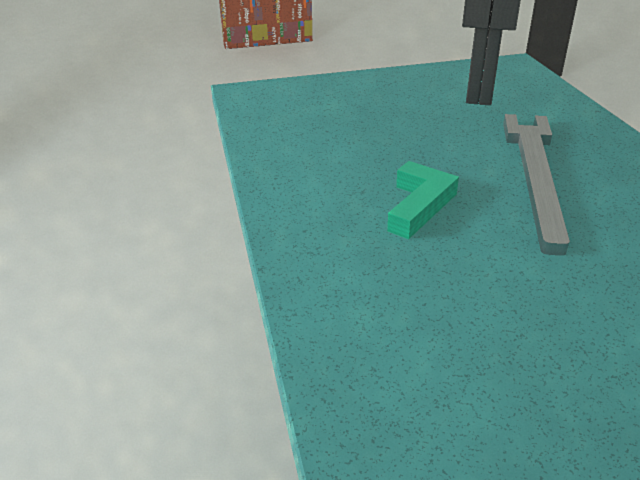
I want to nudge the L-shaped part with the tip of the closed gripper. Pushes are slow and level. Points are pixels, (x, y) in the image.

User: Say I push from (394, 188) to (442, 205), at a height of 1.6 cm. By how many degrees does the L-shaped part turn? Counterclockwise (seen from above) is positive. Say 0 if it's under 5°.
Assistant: 24
